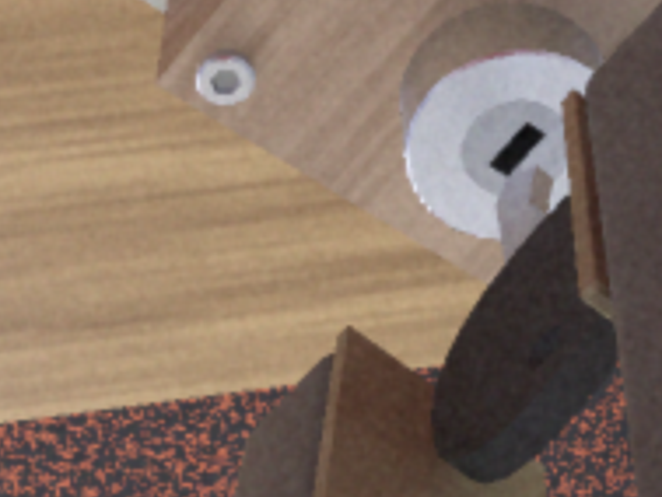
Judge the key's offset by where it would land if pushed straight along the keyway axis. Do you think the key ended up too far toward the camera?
Yes
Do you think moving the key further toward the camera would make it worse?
Yes
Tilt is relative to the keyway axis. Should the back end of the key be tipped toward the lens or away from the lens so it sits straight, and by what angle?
Away from the lens, 14°
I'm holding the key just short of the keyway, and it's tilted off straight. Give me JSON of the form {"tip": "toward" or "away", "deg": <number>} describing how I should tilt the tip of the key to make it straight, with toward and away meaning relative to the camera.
{"tip": "toward", "deg": 14}
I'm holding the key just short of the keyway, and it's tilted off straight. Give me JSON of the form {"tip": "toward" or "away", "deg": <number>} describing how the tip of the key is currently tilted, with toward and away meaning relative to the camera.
{"tip": "away", "deg": 14}
